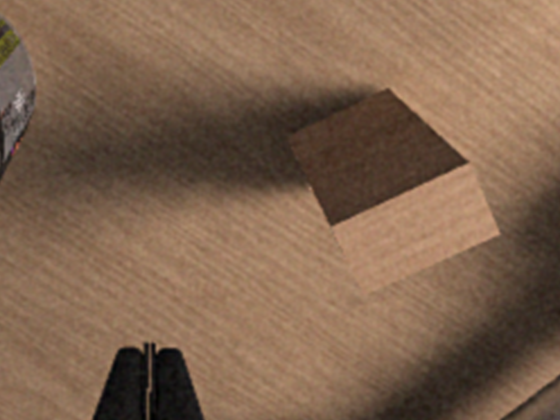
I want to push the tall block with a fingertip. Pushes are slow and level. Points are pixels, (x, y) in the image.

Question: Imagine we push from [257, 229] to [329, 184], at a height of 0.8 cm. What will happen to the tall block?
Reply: It slides, and turns counterclockwise by about 20° (seen from above).
